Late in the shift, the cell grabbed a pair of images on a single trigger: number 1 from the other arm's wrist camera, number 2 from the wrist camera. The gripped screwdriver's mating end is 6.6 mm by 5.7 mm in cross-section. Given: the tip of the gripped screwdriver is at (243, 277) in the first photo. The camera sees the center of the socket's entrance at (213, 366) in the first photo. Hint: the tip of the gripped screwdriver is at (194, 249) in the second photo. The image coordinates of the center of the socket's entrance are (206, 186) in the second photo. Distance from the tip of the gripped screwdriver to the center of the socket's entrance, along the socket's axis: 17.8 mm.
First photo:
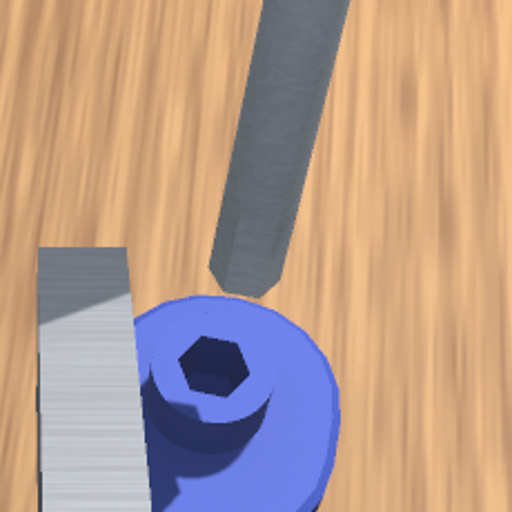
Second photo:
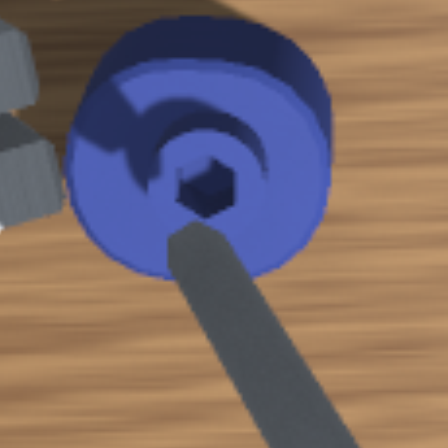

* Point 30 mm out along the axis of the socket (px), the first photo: (253, 201)
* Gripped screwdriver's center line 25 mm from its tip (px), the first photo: (294, 52)
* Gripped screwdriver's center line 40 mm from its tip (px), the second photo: (288, 405)
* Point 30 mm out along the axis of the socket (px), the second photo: (186, 284)
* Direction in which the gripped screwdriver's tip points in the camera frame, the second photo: [-0.26, -0.44, 0.86]
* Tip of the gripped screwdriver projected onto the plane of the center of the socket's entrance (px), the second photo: (205, 193)
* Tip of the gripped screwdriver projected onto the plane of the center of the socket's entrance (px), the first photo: (221, 368)
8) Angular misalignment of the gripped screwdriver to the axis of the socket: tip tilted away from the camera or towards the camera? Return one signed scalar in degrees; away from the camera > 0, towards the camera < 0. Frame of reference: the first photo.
-16
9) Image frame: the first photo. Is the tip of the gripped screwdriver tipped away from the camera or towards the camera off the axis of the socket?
Towards
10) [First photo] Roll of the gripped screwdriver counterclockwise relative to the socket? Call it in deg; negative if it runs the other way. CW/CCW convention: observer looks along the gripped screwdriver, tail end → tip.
+2
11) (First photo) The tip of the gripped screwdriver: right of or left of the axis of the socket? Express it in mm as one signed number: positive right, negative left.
+1
